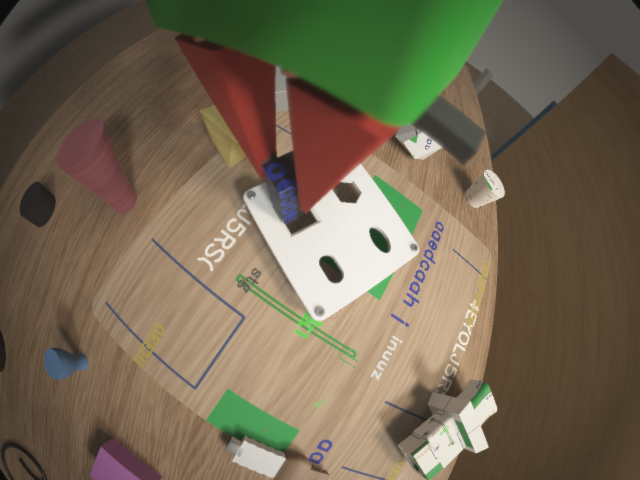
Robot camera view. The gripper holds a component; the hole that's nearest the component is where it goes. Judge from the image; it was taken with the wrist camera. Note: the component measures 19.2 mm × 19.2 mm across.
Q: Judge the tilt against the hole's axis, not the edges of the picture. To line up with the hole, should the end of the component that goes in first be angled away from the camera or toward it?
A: toward
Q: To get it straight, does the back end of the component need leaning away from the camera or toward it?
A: Away from the camera
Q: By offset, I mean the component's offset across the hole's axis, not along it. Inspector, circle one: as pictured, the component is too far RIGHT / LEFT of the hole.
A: Left
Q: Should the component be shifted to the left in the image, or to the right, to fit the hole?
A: It should be shifted to the right.
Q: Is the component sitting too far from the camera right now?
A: Yes
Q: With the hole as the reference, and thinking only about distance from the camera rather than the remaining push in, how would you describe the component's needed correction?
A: Closer to the camera
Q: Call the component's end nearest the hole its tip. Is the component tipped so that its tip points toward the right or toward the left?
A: Its tip points toward the right.
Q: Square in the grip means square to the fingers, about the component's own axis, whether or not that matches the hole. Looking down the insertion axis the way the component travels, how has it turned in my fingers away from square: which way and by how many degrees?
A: Clockwise, 19 degrees
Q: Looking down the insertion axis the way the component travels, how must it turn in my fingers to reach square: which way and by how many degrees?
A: Counterclockwise, 19 degrees
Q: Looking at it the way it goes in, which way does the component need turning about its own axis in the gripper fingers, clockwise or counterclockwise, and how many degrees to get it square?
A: 19° counterclockwise
